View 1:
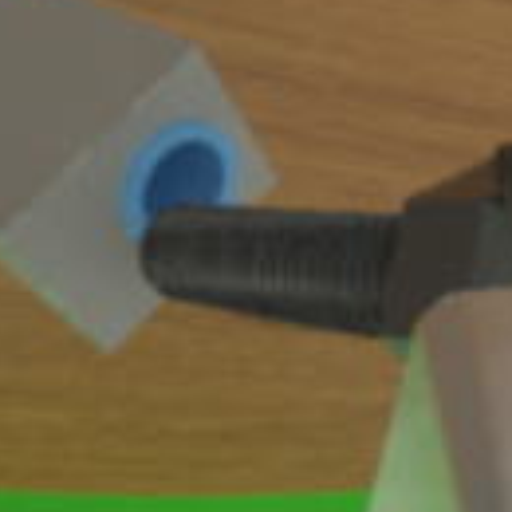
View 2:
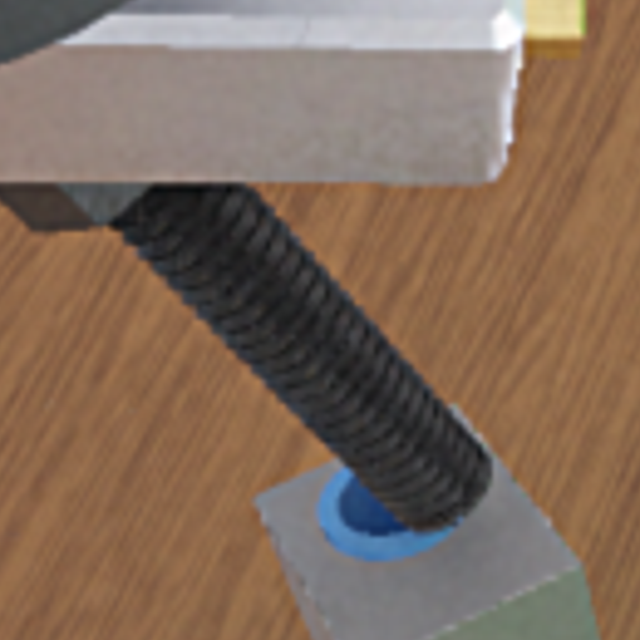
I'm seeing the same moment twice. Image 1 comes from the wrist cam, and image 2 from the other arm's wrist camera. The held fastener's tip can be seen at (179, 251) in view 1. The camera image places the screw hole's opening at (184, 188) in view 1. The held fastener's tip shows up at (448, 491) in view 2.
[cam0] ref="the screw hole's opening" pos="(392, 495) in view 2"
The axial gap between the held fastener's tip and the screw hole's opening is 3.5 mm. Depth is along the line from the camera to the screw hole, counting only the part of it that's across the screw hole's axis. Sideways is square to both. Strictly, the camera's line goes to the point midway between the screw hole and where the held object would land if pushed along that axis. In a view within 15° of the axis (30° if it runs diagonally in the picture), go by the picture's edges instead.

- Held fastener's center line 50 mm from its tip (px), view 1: (340, 271)
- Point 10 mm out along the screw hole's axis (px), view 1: (216, 206)
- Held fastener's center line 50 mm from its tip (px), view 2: (263, 293)
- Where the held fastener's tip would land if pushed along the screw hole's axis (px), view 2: (452, 506)
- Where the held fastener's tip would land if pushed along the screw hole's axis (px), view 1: (169, 244)
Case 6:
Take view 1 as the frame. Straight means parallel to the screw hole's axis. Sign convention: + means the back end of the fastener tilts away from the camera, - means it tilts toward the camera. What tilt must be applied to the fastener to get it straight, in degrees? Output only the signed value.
+17
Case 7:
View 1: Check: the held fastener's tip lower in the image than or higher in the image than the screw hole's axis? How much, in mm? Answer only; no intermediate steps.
Lower, 11.1 mm
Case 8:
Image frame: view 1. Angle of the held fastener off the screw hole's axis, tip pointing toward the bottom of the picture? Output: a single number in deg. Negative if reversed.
13
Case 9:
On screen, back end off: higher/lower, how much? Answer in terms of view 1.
Higher, 13°
